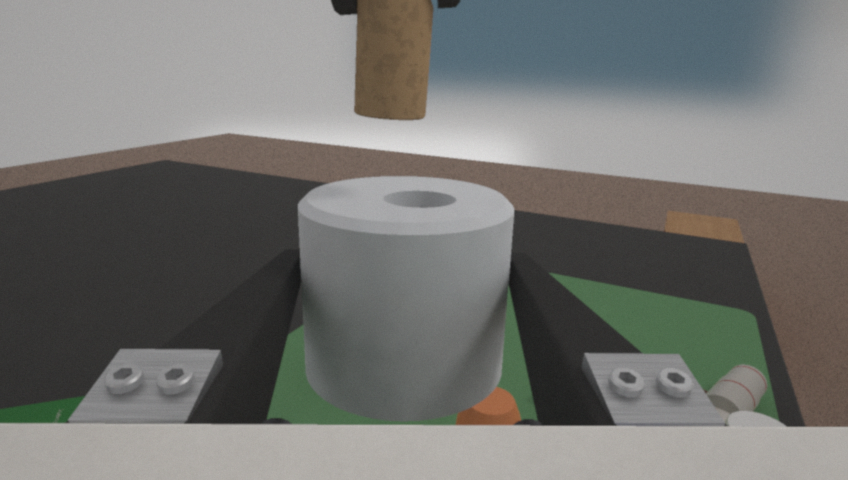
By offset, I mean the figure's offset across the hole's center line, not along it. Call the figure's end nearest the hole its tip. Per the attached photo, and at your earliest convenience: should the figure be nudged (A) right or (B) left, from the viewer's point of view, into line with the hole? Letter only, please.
A
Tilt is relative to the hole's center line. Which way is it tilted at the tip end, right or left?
left
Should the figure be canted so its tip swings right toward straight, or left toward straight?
Right
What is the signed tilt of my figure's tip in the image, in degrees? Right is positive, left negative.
-3°
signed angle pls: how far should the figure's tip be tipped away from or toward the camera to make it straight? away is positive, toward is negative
-2°
